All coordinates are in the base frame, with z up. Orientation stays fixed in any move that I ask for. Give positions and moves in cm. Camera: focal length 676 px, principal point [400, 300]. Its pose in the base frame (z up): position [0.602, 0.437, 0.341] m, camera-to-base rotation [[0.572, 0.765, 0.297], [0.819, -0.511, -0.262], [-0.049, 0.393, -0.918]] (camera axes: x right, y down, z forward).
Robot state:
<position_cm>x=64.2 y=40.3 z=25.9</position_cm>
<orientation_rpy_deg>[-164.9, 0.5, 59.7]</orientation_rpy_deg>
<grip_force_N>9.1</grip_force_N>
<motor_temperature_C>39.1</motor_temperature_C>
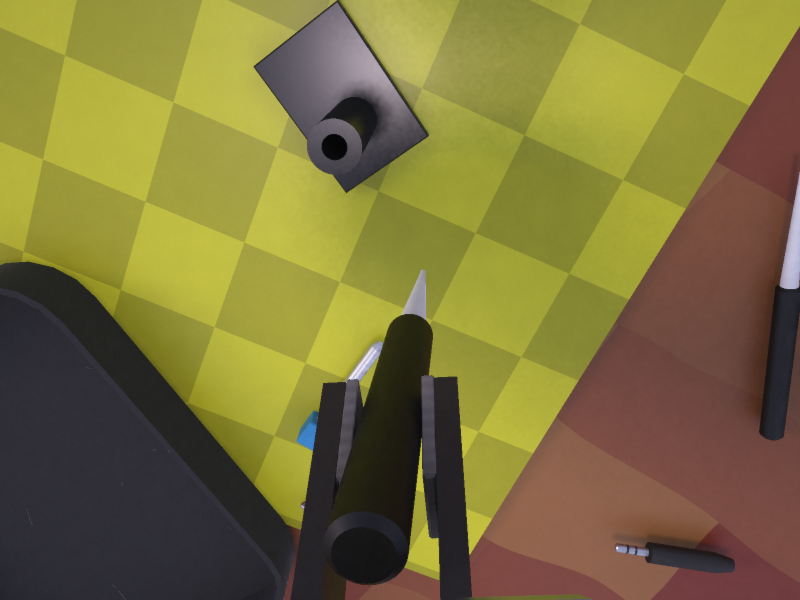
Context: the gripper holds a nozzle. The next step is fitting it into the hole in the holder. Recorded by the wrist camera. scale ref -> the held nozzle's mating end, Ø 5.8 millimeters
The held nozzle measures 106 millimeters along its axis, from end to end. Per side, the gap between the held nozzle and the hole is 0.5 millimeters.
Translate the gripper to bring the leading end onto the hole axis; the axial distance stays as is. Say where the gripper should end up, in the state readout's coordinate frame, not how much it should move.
x=60.7 y=39.9 z=25.9
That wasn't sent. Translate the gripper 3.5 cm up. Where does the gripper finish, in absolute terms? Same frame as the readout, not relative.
x=64.2 y=40.3 z=29.4
